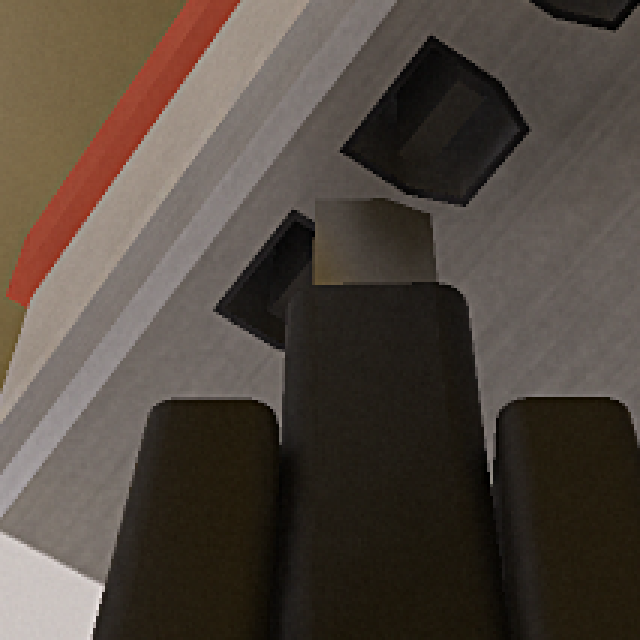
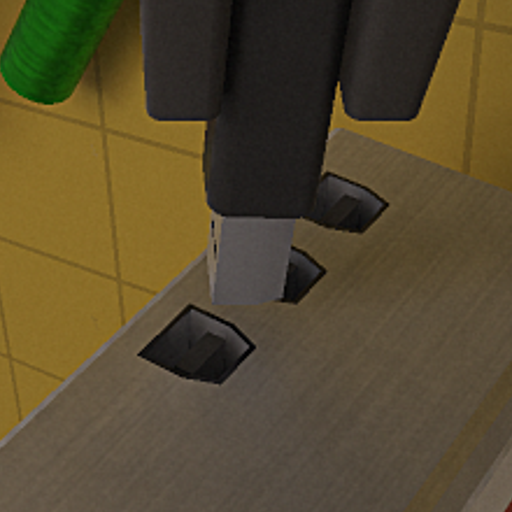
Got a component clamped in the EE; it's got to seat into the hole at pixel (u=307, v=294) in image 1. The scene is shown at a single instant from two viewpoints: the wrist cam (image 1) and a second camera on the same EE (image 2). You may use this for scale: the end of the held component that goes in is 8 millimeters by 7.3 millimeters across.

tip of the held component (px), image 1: [373, 251]
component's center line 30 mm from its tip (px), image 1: [385, 553]
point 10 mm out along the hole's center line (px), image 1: [302, 375]
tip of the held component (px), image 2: [244, 281]
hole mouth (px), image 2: [201, 346]
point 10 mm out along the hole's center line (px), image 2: [207, 272]
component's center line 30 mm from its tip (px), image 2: [279, 23]
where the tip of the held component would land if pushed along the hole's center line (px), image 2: [240, 310]
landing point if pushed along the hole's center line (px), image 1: [373, 221]

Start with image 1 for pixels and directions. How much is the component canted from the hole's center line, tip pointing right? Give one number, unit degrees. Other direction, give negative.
-1

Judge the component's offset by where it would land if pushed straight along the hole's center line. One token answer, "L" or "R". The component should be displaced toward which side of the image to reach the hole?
L

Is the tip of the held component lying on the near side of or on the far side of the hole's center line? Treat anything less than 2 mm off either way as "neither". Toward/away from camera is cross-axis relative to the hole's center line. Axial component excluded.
near side

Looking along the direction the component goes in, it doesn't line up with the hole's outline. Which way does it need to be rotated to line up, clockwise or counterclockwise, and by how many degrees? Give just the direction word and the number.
clockwise 37

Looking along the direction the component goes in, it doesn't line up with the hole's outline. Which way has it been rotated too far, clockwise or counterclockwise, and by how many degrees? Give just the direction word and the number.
counterclockwise 37
